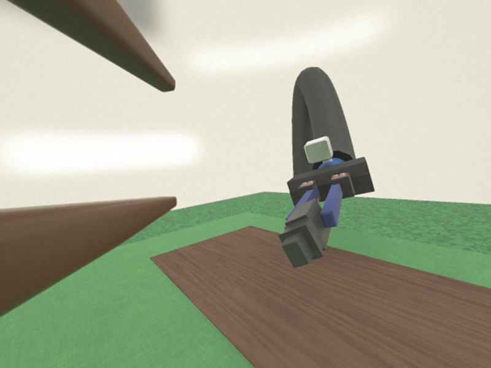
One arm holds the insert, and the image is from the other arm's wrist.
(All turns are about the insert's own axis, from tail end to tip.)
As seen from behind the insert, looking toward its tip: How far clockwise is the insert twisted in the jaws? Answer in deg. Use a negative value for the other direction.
12.5
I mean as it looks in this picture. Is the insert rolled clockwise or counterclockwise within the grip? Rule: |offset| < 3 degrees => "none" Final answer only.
counterclockwise
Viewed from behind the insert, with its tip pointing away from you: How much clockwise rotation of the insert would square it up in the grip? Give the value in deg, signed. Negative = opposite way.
-12.5
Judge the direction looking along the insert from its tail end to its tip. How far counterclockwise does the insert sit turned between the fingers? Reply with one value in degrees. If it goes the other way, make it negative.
-12.5
